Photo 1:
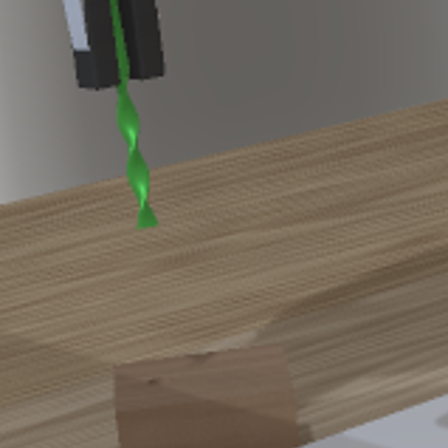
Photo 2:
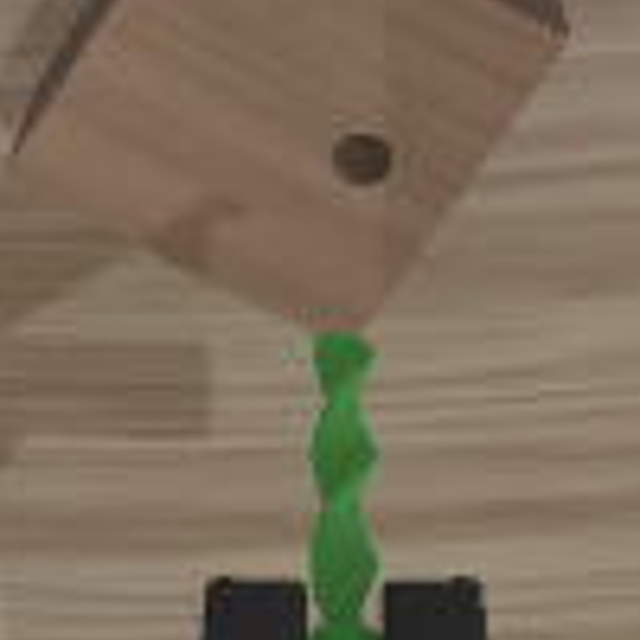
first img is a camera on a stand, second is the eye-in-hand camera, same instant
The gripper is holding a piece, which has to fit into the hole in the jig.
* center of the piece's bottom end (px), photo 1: (148, 226)
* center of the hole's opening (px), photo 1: (160, 380)
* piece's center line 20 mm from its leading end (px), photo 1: (132, 142)
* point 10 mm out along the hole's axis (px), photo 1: (155, 340)
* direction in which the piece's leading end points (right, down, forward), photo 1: [0.18, 0.97, 0.18]
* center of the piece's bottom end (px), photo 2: (344, 344)
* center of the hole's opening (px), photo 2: (361, 159)
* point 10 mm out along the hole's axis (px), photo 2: (362, 205)
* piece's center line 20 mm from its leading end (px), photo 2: (344, 499)
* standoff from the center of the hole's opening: 37.0 mm
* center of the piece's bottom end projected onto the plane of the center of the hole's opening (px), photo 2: (344, 154)
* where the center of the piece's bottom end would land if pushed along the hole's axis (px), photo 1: (168, 379)

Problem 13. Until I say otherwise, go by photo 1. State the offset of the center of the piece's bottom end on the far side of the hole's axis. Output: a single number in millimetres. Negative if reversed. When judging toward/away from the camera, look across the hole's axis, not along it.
0.3

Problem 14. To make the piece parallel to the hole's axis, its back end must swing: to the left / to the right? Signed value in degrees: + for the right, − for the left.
3

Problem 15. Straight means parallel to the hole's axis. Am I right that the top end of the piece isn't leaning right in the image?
Yes

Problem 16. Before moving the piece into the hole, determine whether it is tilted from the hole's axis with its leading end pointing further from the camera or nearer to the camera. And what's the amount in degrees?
6° nearer

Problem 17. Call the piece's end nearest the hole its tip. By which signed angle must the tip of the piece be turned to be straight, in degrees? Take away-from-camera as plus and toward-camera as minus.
+6°

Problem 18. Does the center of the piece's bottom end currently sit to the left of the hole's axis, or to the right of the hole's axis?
right

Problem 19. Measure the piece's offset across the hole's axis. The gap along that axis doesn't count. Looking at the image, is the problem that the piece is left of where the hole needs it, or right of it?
It's right of it.
